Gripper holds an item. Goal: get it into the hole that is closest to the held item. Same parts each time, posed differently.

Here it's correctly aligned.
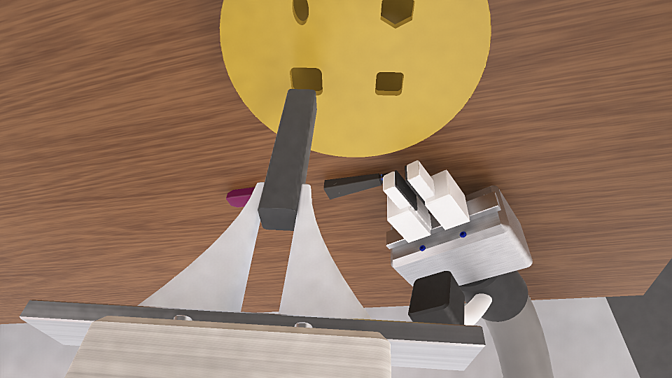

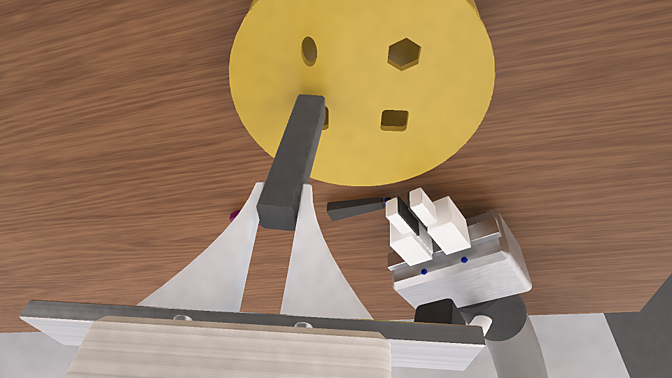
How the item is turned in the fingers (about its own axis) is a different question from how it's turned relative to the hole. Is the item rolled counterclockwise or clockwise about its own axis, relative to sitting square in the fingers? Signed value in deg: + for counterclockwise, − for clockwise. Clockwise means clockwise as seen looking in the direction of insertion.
0
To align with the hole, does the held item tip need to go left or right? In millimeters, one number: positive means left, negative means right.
-2
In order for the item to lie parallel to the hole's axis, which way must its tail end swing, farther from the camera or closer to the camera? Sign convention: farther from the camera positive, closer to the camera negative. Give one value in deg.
2
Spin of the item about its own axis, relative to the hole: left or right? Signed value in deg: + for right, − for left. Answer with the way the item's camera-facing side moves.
-1
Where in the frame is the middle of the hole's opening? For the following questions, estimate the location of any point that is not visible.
[313, 117]
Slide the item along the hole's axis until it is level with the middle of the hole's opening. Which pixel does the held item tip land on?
[312, 100]
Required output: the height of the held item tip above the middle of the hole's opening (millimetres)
6

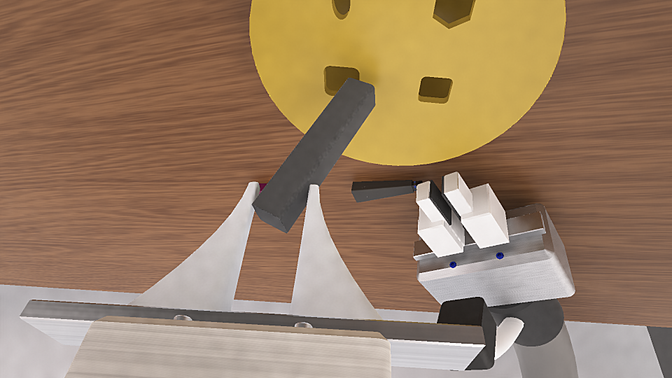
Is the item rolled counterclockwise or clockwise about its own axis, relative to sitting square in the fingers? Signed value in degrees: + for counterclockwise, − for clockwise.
6
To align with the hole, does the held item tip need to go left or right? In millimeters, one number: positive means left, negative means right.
11
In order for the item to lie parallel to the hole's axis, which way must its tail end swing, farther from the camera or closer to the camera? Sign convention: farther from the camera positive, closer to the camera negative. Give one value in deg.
-13
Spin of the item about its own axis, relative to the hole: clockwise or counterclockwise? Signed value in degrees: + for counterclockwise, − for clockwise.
3
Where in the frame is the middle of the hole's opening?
[341, 82]
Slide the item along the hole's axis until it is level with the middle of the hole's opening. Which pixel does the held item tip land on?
[363, 83]
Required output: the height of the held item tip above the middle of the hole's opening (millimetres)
7

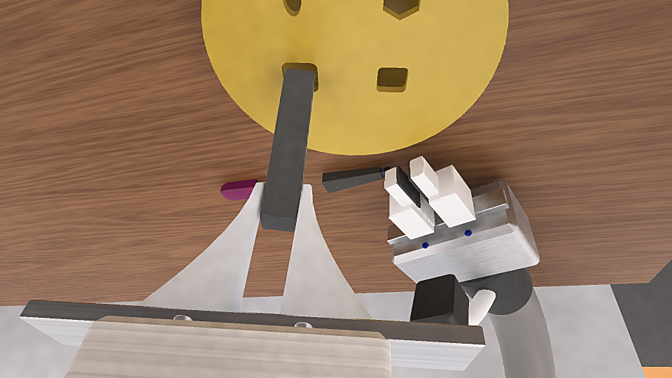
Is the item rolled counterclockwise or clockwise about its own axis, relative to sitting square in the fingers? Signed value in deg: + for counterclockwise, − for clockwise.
-8
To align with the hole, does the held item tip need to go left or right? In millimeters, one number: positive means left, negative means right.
0
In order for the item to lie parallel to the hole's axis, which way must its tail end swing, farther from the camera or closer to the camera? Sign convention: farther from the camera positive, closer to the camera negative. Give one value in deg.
-8
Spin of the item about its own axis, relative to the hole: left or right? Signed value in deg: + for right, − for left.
8
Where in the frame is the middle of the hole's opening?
[300, 77]
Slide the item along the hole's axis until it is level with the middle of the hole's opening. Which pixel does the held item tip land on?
[300, 76]
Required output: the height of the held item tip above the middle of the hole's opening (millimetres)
3

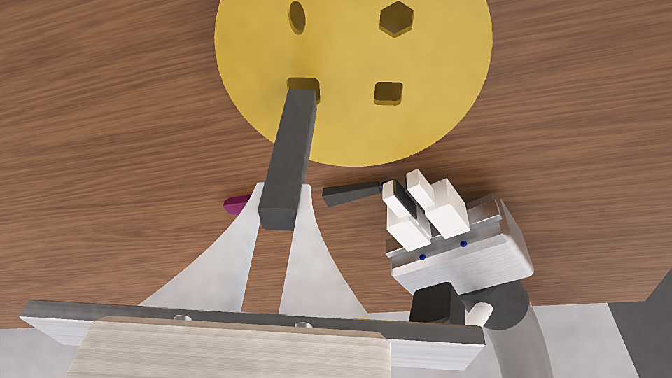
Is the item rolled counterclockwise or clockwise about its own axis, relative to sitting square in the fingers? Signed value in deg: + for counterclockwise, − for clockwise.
0
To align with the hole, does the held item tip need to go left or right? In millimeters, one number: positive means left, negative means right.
0
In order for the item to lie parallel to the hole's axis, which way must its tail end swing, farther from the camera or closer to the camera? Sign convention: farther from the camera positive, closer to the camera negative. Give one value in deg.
0
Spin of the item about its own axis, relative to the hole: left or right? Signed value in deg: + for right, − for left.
0
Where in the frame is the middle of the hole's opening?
[303, 91]
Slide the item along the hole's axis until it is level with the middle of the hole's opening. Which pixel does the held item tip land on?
[304, 90]
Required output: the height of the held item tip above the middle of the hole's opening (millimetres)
10

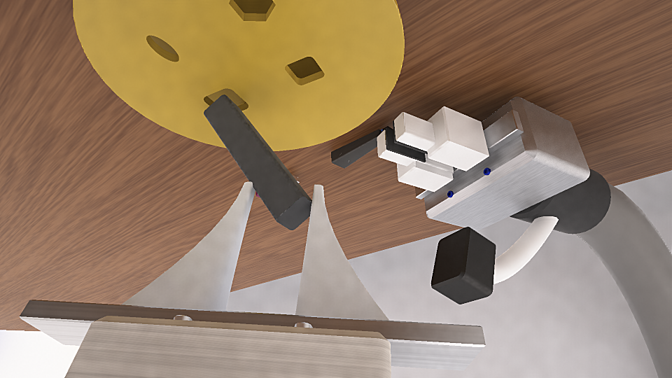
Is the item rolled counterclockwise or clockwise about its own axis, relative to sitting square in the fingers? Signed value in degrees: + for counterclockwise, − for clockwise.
26
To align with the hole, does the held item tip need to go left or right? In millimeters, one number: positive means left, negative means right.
-2
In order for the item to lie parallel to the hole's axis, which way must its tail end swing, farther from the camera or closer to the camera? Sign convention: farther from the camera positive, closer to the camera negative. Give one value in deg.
22
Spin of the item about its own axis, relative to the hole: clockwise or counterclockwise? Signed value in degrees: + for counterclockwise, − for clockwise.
-3
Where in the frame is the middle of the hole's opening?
[226, 103]
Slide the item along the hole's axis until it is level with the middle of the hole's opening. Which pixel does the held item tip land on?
[222, 104]
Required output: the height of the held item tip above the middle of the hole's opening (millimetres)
4

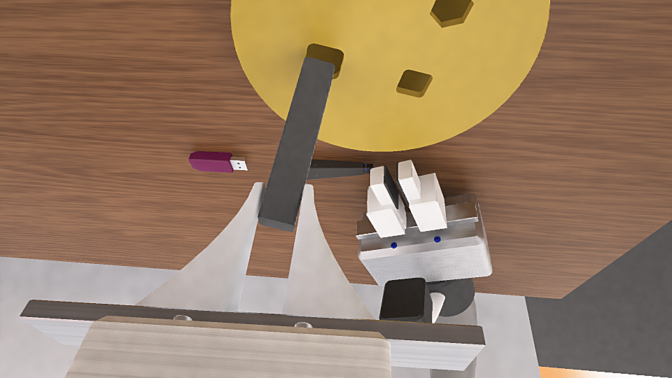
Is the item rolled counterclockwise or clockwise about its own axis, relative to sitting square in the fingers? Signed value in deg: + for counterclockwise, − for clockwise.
-10
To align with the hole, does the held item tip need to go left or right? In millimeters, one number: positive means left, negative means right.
-2
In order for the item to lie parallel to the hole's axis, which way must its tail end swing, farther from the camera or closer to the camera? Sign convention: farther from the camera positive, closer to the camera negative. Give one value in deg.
-16
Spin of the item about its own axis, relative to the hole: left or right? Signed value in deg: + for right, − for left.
-2
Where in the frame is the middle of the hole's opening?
[323, 62]
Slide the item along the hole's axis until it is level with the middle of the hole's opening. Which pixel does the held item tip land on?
[319, 63]
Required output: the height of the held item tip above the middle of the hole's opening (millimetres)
5
